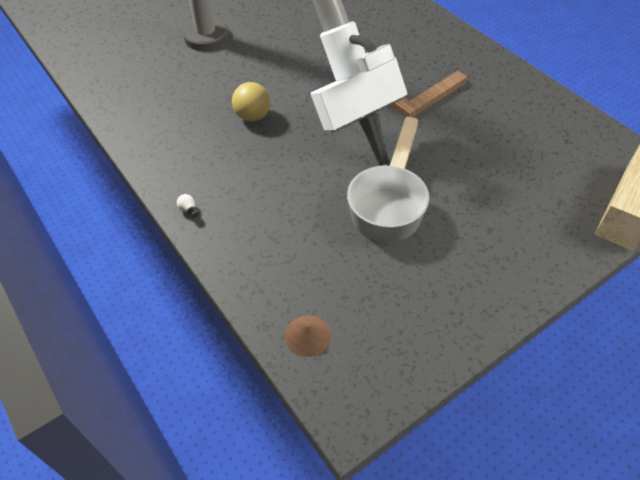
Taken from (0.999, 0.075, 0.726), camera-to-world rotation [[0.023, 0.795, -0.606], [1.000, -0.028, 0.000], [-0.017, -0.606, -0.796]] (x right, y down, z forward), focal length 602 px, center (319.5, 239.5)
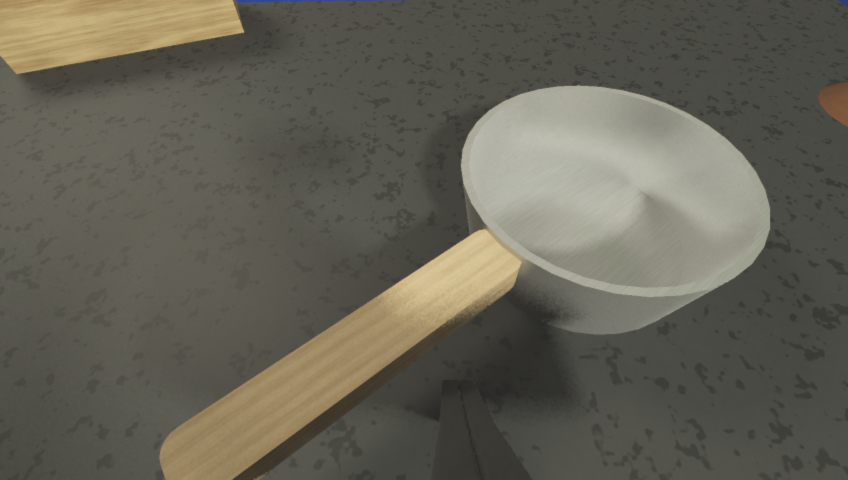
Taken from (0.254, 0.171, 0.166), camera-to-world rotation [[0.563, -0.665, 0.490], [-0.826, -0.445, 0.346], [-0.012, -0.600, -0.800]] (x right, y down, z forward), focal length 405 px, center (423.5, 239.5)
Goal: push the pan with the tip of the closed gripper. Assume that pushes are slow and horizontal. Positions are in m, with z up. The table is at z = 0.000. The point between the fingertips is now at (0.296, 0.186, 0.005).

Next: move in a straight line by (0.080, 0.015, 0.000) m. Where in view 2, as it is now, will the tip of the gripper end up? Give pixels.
(517, 243)

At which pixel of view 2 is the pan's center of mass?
(571, 223)

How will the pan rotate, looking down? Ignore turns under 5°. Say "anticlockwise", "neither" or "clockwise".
clockwise

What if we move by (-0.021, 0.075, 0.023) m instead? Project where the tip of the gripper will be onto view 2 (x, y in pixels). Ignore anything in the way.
(261, 314)

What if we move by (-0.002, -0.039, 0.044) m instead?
(592, 450)
